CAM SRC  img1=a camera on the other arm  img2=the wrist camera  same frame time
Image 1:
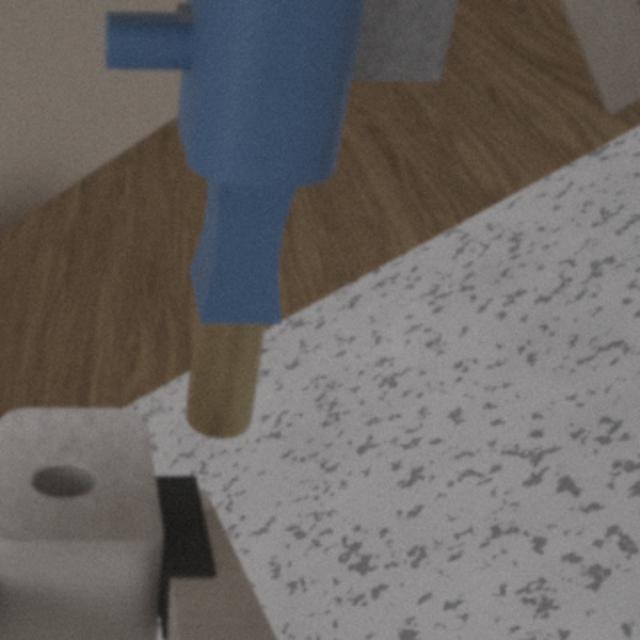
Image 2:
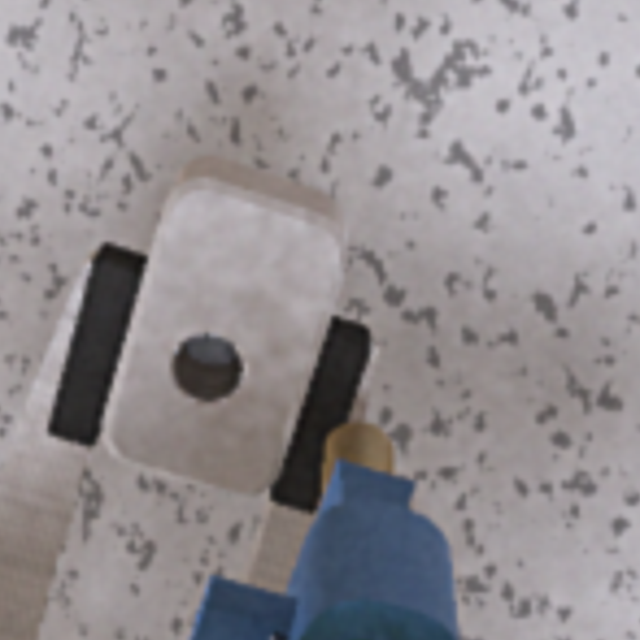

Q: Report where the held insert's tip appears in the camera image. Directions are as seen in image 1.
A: (218, 420)
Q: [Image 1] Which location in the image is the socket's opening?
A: (63, 479)
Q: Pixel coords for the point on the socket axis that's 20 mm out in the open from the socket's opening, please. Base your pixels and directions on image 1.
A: (63, 347)
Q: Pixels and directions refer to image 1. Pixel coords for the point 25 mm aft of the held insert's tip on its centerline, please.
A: (239, 248)
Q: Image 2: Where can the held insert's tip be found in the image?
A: (358, 452)
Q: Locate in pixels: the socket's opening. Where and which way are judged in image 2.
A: (207, 368)
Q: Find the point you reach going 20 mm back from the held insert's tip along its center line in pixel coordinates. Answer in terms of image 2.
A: (358, 526)
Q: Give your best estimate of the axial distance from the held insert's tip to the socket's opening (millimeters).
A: 10.3
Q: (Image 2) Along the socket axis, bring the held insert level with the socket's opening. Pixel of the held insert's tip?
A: (356, 428)
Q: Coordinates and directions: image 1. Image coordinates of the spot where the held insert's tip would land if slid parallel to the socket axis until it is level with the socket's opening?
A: (212, 485)
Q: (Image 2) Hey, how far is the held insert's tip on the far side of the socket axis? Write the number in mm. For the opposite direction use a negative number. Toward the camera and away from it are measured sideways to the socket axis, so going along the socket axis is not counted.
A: 7.0
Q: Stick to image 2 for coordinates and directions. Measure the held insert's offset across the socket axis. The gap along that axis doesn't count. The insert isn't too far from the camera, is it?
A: Yes, it is.
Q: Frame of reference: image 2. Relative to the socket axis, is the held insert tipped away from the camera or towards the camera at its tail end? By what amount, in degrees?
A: 8° away
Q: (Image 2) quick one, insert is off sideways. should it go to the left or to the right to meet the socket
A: to the left
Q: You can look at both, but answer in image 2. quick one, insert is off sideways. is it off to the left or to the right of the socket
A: to the right
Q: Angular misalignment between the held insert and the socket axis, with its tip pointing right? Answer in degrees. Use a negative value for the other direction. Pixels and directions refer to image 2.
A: 1
